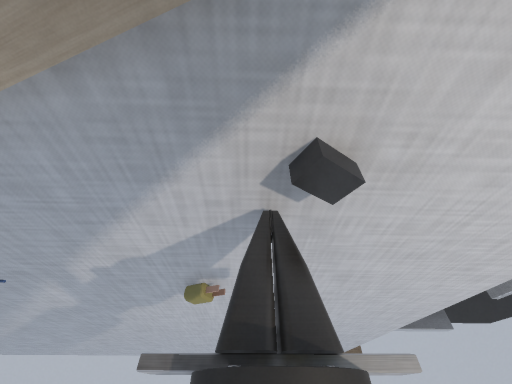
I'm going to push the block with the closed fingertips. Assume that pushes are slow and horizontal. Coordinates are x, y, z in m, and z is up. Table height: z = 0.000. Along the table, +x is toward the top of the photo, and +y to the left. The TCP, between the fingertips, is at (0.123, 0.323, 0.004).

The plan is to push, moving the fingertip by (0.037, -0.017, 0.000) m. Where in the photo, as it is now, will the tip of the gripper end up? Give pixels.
(305, 173)

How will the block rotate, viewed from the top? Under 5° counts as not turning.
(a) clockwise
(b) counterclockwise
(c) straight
a
